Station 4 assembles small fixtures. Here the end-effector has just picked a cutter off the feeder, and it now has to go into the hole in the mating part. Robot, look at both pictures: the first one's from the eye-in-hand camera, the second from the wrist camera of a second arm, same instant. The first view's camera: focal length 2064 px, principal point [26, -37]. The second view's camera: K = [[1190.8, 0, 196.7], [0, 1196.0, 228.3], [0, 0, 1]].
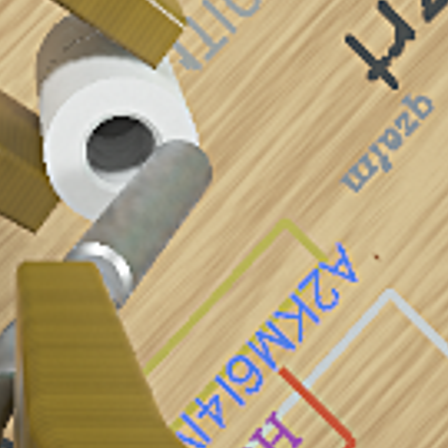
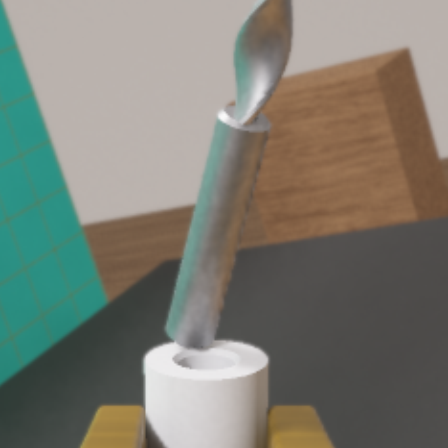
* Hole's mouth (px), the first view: [121, 152]
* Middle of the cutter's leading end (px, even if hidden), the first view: [182, 168]
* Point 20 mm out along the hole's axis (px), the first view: [141, 230]
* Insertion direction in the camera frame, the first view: [-0.03, -0.20, 0.98]
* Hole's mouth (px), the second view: [206, 358]
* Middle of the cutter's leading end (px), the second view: [189, 337]
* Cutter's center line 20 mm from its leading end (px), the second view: [230, 173]
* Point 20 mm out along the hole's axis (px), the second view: [206, 168]
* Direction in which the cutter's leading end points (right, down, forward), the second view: [-0.21, 0.86, 0.46]
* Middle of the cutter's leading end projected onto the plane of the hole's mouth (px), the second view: [189, 344]
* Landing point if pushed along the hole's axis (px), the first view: [181, 165]
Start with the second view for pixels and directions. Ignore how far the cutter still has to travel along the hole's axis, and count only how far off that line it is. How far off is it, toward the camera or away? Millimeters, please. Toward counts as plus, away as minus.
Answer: -4.8 mm
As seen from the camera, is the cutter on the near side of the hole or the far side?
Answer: far
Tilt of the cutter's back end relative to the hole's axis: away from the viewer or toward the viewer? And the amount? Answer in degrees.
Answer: 15° toward
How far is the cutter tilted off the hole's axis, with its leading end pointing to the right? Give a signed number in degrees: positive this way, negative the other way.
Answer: -12
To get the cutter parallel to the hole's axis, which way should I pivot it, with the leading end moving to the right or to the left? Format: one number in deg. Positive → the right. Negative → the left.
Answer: 12
